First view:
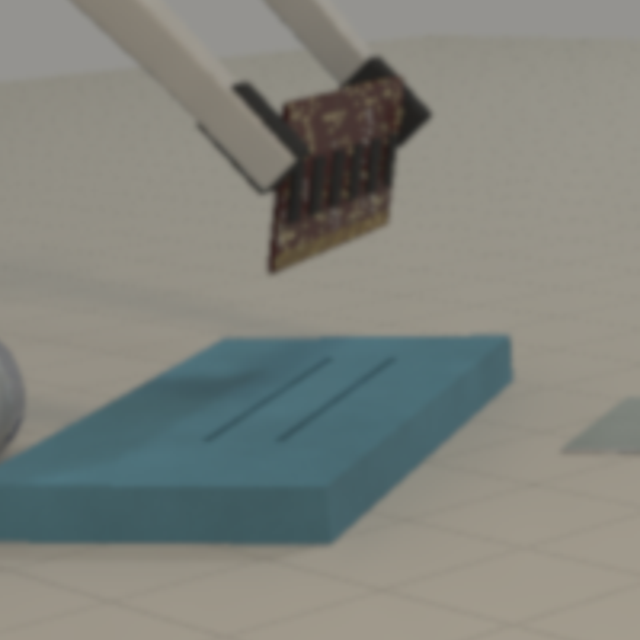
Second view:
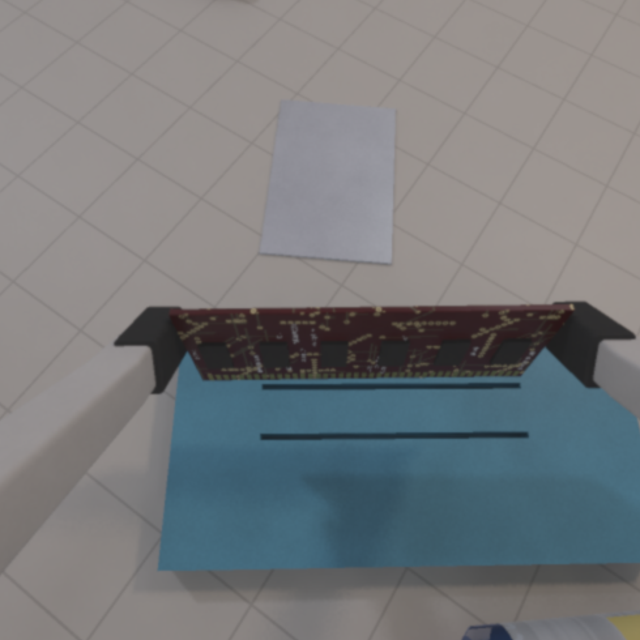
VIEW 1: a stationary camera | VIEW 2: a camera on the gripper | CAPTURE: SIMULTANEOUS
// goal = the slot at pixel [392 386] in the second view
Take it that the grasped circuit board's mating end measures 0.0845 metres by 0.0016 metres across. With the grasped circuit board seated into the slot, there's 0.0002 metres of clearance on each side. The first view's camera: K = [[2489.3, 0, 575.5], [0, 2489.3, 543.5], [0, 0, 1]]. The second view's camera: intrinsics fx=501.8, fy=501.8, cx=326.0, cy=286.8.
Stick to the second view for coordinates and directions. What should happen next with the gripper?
Swing the grasped circuit board's top 10.1° down in the image, pivoting on its lower end. Move the grasped circuit board 12.9 mm right and 3.8 mm up in the image. Then slide it straight in.
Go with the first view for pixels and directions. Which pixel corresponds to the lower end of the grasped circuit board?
[332, 247]
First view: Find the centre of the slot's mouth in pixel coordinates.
[340, 396]
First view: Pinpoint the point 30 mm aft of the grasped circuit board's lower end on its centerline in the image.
[346, 110]
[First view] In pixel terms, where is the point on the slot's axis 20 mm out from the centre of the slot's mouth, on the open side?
[333, 305]
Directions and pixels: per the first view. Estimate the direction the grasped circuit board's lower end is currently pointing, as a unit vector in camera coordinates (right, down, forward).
[-0.13, 0.95, 0.27]
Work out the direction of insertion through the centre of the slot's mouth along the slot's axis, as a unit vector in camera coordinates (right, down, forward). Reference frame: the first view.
[0.05, 0.96, 0.26]
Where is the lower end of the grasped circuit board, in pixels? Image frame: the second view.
[362, 376]
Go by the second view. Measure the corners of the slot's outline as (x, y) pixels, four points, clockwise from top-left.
[266, 384], [515, 382], [516, 388], [266, 390]
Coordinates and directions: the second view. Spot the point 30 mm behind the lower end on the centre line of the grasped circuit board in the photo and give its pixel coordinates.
[370, 320]
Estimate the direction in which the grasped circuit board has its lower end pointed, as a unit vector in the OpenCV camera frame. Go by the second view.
[0.00, 0.55, 0.84]
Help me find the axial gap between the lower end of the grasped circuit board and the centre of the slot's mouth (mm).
30.5 mm
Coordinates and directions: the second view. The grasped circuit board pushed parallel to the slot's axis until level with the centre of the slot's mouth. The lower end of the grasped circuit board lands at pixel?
[353, 397]
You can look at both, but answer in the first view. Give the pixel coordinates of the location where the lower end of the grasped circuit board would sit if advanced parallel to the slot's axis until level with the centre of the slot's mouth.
[342, 384]
